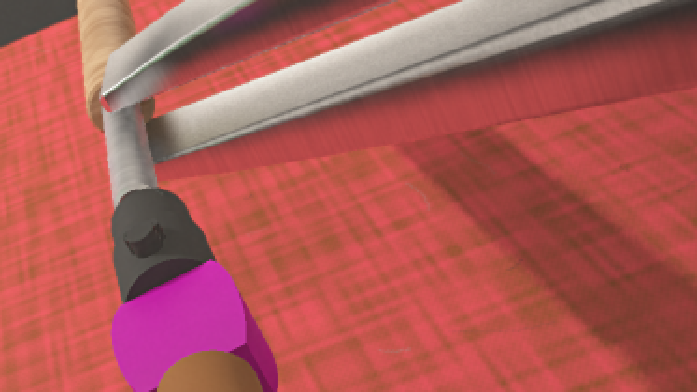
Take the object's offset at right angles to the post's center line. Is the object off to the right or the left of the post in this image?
The right
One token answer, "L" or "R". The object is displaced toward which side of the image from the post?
R
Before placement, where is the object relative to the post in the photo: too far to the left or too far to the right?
It's too far to the right.
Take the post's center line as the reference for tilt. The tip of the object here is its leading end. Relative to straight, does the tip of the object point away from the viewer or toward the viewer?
away
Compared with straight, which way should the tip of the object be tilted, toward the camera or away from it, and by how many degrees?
Toward the camera, 5°
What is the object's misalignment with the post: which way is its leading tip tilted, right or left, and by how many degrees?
Left, 4 degrees
